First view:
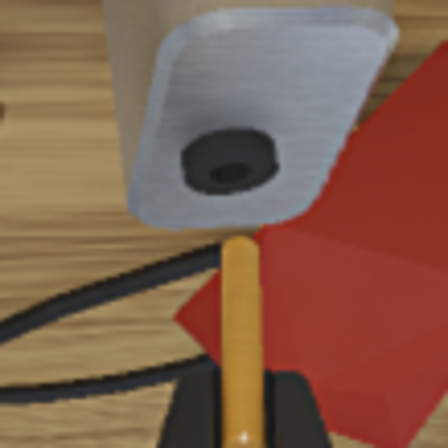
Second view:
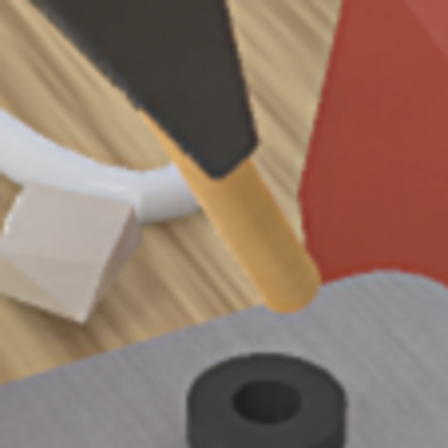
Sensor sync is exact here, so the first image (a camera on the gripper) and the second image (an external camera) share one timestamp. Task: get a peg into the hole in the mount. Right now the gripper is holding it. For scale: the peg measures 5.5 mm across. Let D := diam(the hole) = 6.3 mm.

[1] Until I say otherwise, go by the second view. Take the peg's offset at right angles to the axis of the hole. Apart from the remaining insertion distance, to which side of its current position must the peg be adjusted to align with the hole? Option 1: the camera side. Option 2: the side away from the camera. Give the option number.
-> 1
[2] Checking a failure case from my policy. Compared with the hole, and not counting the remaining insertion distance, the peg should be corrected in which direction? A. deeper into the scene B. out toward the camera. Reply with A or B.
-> B
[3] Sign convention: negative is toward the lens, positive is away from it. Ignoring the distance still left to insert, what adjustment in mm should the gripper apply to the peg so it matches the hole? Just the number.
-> -1
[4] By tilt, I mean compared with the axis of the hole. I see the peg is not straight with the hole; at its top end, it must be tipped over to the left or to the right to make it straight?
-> It must be tipped to the right.
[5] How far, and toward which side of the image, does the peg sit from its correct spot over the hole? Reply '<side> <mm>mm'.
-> right 2mm
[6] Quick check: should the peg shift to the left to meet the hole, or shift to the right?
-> It should shift to the left.
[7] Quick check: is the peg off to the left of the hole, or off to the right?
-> It's off to the right.
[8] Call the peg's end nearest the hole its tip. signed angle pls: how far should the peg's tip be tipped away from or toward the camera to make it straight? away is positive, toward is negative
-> -25°
